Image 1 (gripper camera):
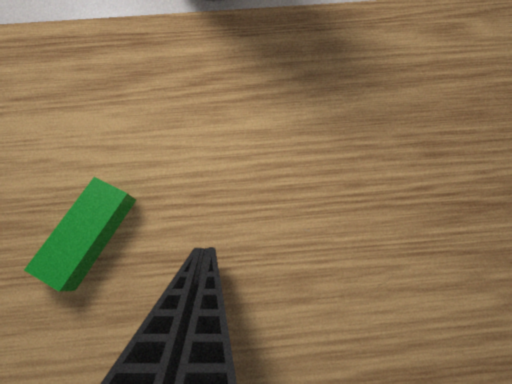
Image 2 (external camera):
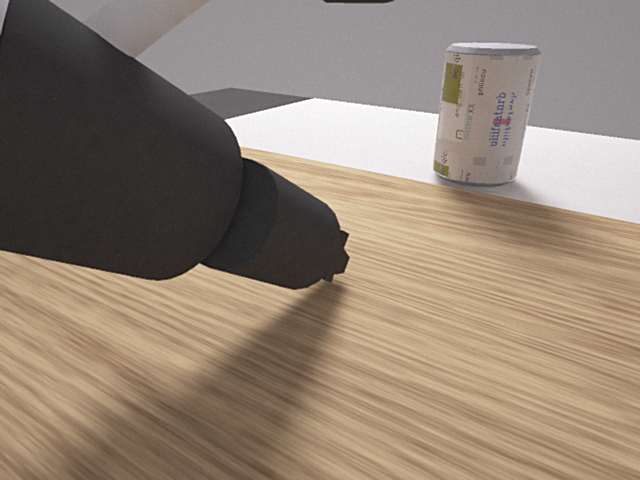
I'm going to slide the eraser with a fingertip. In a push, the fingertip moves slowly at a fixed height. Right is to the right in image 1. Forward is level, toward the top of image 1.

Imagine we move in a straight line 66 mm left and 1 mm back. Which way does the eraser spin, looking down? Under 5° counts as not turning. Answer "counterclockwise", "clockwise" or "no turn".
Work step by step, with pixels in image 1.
The push goes from (205, 253) to (72, 257).
In image 1, it goes mostly left.
The center of mass is at (85, 231).
The push's line passes below the center of mass.
Pushing left, below the center of mass, turns it clockwise.
Answer: clockwise

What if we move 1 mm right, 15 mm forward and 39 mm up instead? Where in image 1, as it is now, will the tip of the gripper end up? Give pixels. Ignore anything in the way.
(193, 202)
